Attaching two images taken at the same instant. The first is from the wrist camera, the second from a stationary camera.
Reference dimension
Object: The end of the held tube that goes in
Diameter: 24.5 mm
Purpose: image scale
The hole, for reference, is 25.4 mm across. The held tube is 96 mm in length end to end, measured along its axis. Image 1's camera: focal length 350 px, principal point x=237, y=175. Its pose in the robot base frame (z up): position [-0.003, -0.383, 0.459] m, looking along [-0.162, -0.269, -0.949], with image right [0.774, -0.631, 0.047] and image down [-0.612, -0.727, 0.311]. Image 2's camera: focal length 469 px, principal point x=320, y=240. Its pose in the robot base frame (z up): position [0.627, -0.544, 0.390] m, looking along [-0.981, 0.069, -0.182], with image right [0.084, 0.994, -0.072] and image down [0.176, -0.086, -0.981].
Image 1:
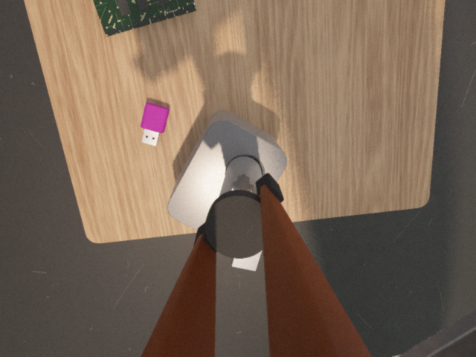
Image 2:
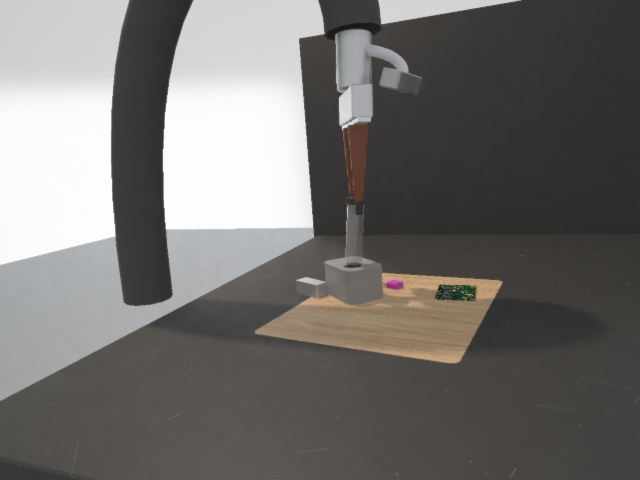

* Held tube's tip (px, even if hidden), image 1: x=243, y=173
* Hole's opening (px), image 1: x=244, y=173
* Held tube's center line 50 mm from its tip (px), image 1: x=241, y=195
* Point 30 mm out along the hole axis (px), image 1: x=248, y=188
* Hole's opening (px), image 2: x=352, y=265
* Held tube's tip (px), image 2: x=353, y=263
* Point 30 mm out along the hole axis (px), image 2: x=351, y=245
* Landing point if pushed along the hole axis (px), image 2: x=353, y=265
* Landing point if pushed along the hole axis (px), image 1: x=243, y=172

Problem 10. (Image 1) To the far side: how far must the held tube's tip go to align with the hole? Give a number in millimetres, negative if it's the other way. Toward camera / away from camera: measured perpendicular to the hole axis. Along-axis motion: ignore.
1.2

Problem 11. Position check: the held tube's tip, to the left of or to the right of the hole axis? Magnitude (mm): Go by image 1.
Left, 0.7 mm

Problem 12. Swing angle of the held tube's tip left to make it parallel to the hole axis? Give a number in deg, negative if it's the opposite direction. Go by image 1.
4

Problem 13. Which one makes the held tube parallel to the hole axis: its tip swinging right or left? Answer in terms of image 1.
Left

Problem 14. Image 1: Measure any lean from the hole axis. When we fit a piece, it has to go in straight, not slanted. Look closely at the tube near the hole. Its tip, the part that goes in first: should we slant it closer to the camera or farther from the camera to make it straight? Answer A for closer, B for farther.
A

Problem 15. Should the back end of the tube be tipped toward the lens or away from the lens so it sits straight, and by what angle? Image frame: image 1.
Away from the lens, 4°
